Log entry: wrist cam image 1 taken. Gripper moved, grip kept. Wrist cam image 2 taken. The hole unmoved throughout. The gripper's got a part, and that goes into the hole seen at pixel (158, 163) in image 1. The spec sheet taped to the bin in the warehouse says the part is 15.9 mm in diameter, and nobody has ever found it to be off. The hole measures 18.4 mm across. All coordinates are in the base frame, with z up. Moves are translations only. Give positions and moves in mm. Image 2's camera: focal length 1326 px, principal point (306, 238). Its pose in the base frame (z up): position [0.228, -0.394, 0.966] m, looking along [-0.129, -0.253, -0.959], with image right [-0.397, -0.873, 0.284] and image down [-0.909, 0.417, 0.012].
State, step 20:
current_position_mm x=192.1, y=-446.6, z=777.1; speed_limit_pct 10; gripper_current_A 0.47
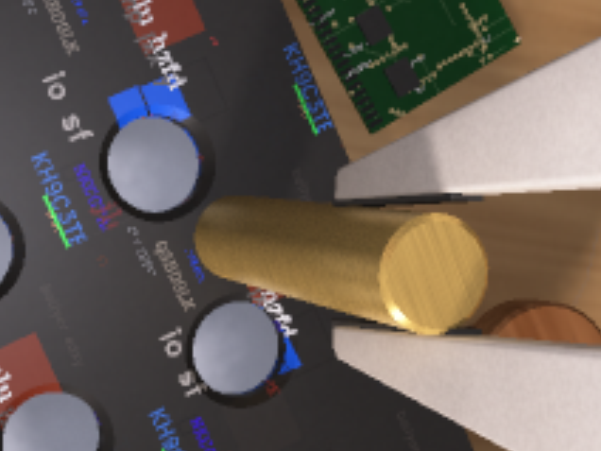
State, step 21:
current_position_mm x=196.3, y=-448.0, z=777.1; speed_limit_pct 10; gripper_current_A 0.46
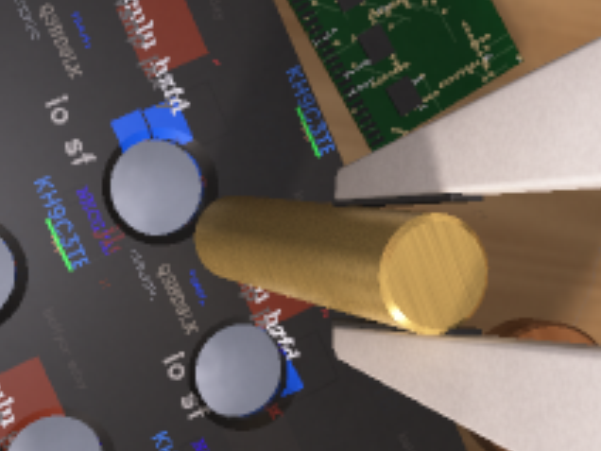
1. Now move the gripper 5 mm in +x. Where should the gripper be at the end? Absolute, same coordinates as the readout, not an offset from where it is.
x=201.3, y=-448.0, z=777.1
